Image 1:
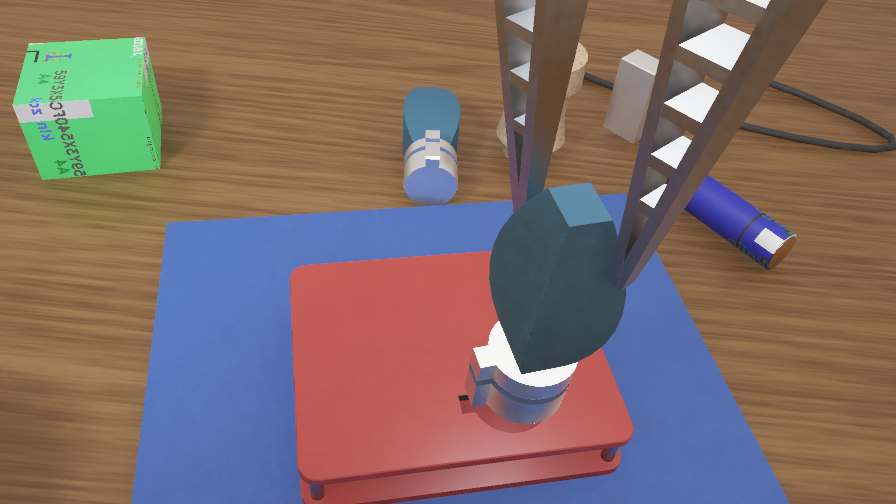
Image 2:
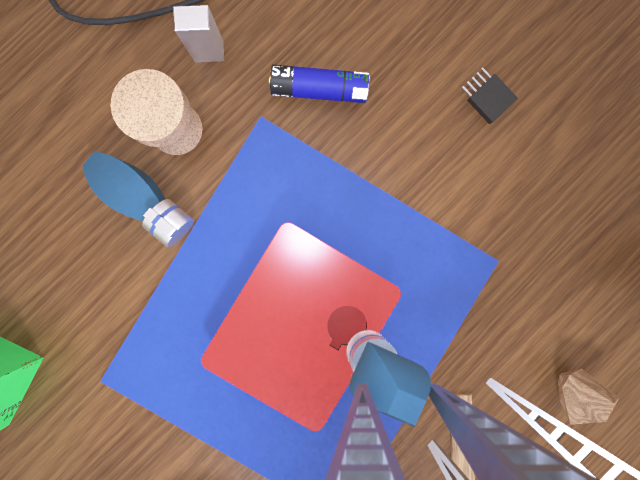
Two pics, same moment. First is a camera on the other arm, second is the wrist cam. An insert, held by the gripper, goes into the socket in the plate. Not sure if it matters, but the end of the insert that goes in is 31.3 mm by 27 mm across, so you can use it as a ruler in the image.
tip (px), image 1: (520, 388)
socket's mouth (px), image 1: (509, 399)
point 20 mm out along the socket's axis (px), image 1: (517, 365)
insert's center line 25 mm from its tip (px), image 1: (535, 341)
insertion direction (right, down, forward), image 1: [-0.07, 0.71, 0.70]
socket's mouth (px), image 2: (347, 325)
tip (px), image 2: (367, 351)
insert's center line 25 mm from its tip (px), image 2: (376, 364)
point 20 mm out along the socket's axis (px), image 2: (350, 332)
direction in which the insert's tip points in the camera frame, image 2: [-0.08, -0.01, 1.00]
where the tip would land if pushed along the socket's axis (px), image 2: (361, 340)
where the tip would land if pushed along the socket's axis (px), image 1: (509, 433)

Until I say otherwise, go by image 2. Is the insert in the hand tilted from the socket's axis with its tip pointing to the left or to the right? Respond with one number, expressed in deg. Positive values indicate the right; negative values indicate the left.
-3.2

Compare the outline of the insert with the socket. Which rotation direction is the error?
Counterclockwise

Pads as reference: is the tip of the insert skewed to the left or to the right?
left

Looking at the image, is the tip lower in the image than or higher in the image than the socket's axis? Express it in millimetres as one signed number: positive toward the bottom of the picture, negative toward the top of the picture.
+10

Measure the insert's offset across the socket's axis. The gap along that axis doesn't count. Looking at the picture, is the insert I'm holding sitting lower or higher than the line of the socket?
lower

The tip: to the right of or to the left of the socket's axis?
right

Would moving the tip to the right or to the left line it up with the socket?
left
